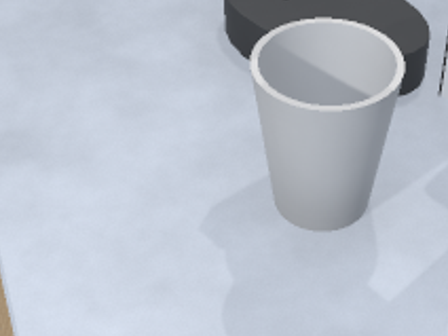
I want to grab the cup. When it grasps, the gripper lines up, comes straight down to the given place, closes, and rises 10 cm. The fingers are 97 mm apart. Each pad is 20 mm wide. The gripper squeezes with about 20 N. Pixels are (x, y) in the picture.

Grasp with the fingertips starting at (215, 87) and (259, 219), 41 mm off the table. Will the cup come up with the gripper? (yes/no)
no
